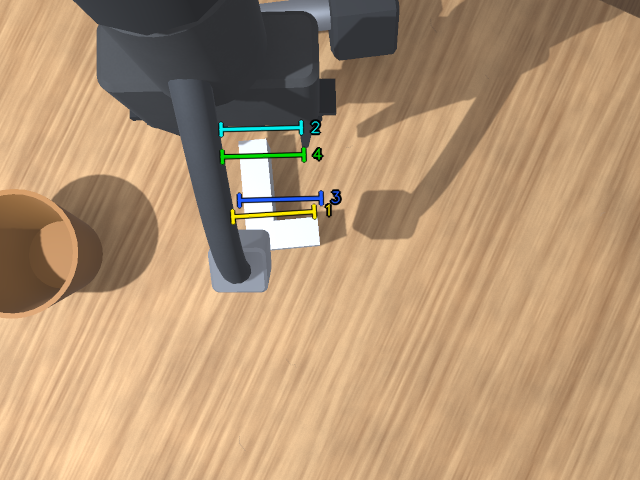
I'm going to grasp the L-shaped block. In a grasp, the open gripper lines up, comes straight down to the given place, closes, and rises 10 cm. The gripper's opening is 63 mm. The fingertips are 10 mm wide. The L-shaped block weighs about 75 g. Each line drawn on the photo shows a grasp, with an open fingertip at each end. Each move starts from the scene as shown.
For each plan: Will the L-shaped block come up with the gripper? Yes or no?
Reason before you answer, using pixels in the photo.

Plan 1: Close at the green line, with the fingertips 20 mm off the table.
Open fingertips: [222, 156] and [303, 154]
Way in: clear.
The fingers overlap it by 15 mm from their tips.
Width at the pads: 20 mm
Once gripped, the pads press on it head-on.
Weight: about 75 g
Center of mass: [270, 207], 41 mm horizontally from the middle of where it's gripped
The pads can hold that.
Answer: Yes

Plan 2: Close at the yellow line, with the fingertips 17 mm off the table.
Open fingertips: [232, 216] and [314, 211]
Way in: clear.
The fingers overlap it by 17 mm from their tips.
Width at the pads: 20 mm
Once gripped, the pads press on it head-on.
Weight: about 75 g
Center of mass: [270, 207], 10 mm horizontally from the middle of where it's gripped
The pads can hold that.
Answer: Yes
